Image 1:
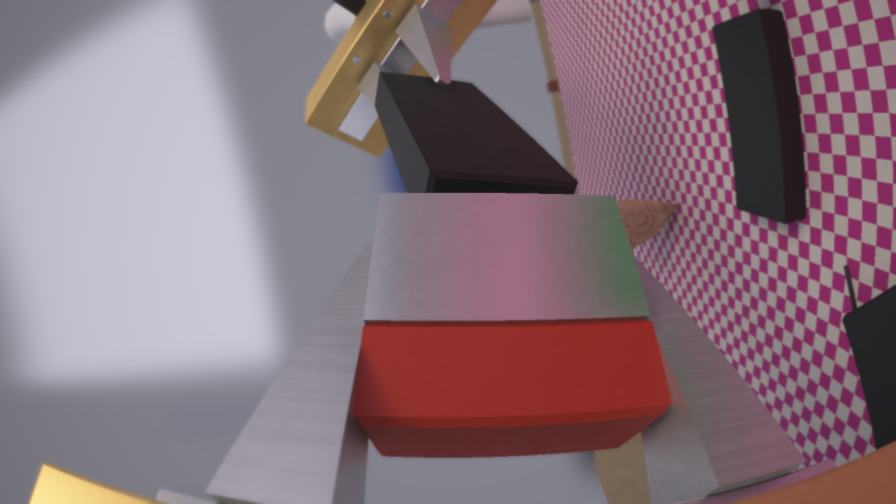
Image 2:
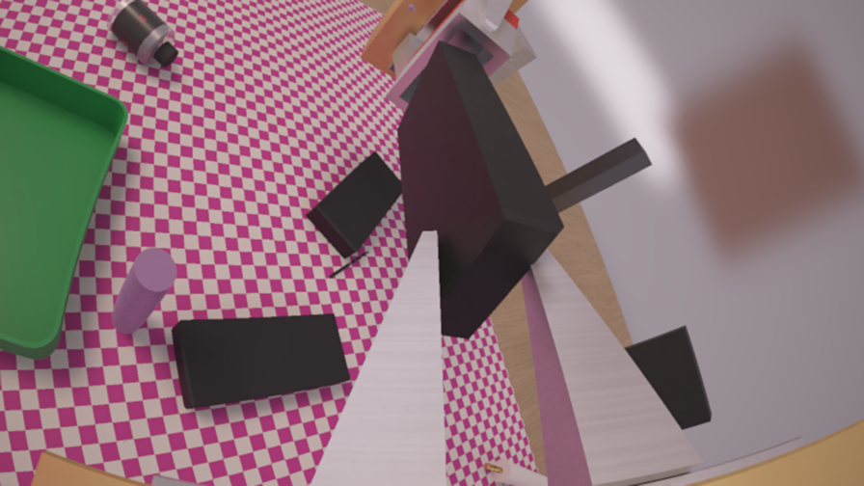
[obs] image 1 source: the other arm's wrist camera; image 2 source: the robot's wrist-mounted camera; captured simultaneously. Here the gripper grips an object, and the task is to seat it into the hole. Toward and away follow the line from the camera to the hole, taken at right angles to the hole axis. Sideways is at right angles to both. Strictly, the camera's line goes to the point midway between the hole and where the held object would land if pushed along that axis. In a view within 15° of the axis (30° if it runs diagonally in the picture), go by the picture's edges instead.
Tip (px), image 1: [504, 205]
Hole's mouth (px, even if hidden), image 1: [495, 232]
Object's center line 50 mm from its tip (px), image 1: [456, 138]
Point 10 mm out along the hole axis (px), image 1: [493, 206]
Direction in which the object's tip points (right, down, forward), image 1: [0.26, 0.59, -0.76]
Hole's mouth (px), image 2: [443, 76]
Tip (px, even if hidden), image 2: [434, 91]
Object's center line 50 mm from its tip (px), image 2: [449, 150]
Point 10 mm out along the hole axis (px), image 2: [439, 86]
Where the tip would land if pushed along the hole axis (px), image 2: [439, 81]
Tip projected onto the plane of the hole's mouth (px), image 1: [507, 232]
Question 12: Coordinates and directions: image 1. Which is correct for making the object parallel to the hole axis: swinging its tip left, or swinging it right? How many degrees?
Left, 17°
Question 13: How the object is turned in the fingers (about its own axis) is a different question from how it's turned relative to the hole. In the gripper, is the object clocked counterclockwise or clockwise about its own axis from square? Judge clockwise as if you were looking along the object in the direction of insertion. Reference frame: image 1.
Clockwise
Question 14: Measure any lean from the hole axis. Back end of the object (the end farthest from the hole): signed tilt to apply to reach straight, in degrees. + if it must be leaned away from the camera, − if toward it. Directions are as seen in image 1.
-11°
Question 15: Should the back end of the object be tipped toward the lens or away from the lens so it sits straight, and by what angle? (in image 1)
Toward the lens, 11°
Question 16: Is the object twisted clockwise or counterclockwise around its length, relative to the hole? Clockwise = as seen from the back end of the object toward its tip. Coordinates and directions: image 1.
Counterclockwise
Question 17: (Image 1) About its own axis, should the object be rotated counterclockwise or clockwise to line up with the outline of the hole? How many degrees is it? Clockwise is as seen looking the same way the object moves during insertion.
Clockwise, 13°
